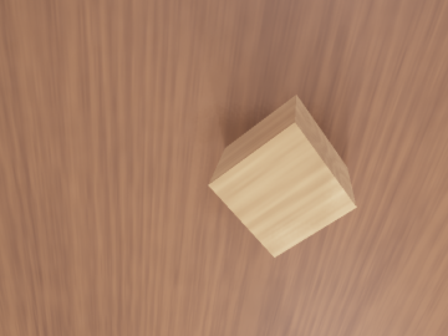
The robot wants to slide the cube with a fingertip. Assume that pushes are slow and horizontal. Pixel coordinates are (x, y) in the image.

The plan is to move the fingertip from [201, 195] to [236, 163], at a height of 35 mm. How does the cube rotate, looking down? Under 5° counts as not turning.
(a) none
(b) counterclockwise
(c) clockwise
c
